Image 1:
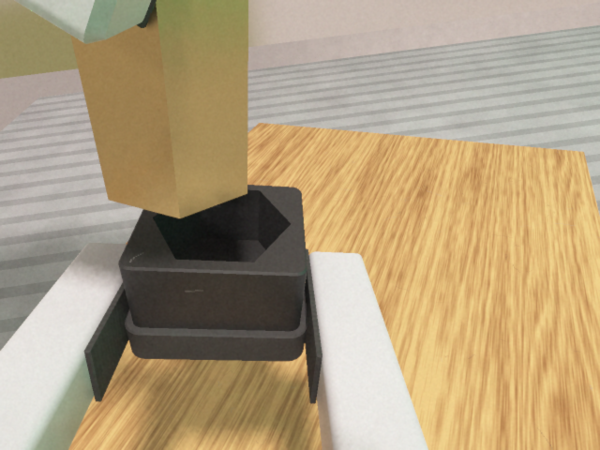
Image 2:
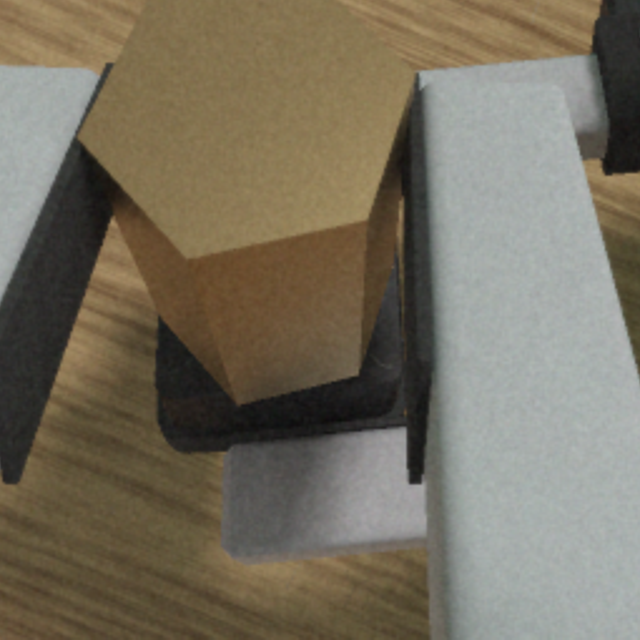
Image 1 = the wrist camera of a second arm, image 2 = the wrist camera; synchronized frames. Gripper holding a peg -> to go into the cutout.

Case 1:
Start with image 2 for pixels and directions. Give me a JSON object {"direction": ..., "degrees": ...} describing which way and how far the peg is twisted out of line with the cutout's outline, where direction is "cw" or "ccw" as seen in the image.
{"direction": "cw", "degrees": 20}
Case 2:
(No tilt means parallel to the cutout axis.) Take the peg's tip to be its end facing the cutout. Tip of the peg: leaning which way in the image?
Right
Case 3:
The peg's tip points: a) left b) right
b
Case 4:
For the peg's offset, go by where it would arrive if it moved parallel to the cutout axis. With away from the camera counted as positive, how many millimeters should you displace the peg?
7.5 mm
